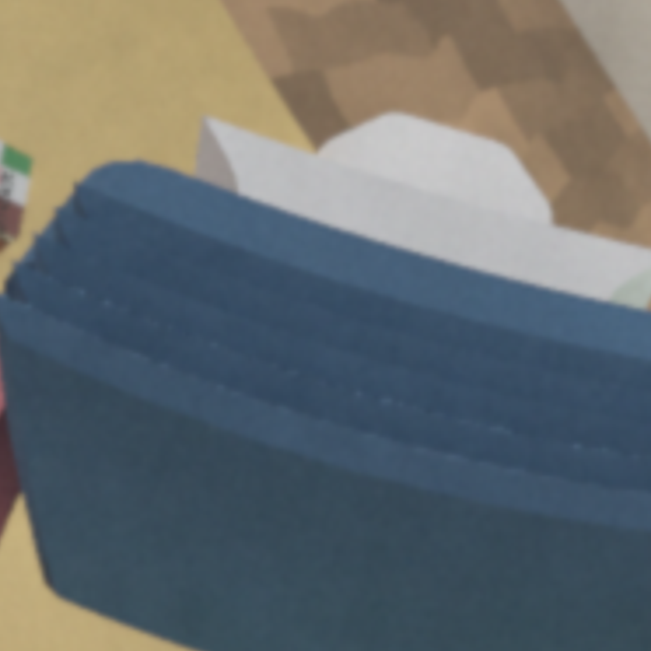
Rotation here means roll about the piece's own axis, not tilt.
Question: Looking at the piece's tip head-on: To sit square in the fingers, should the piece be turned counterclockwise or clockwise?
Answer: Clockwise

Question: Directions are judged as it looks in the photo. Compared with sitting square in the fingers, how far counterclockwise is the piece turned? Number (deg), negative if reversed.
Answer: -18
